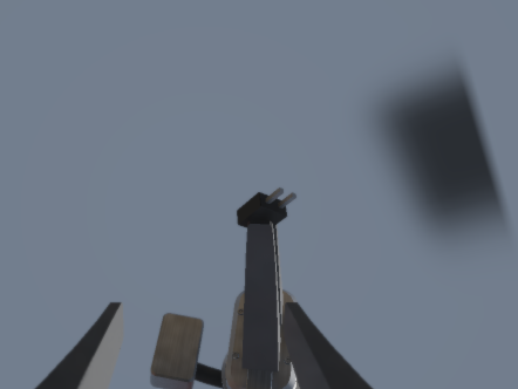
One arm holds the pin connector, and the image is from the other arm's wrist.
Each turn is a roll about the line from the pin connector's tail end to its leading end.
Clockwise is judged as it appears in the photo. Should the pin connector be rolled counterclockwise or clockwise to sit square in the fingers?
Clockwise
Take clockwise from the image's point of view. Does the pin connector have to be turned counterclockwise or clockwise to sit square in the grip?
Clockwise
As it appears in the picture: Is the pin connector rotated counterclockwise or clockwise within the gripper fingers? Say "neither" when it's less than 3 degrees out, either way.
Counterclockwise
